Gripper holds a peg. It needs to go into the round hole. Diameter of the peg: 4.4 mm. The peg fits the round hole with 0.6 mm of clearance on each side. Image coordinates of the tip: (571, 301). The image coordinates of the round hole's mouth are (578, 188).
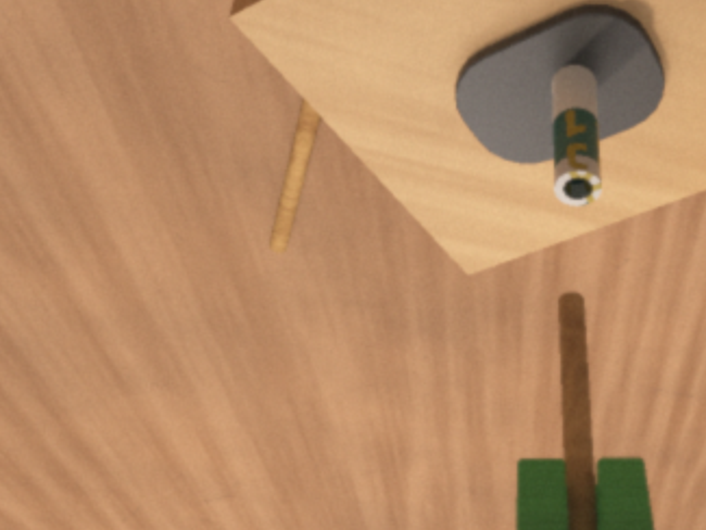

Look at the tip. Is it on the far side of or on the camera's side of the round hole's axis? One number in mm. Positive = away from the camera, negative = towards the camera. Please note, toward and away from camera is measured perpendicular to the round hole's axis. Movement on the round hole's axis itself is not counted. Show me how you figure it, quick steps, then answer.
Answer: Tip at (571, 301), round hole at (578, 188)
Gap along the axis ≈ 25.8 mm
Pushed straight in, it lands at (567, 187)
Its miss has a component of 1.5 px towards the camera
Scale that way ≈ 4.07 px/mm
Offset = 1.5 / 4.07 = 0.4 mm
=> -0.4

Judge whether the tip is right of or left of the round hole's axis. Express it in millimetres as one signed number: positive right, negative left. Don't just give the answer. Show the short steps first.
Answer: Tip at (571, 301), round hole at (578, 188)
Gap along the axis ≈ 25.8 mm
Pushed straight in, it lands at (567, 187)
Its miss has a component of 10.2 px left
Scale that way ≈ 5.55 px/mm
Offset = 10.2 / 5.55 = 1.8 mm
=> -1.8

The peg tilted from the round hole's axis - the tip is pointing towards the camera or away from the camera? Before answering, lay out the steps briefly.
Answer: If it were straight, the peg would be seen about 52° from end-on
It's seen about 45° from end-on
Its back end leans 52 - 45 = 7° towards the camera, so its tip points away from the camera
=> Away
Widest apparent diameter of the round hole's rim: 30 px
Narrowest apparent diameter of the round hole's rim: 22 px
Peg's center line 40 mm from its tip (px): (580, 504)
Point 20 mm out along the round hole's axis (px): (581, 275)
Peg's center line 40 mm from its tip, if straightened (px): (578, 520)
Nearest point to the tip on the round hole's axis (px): (582, 302)
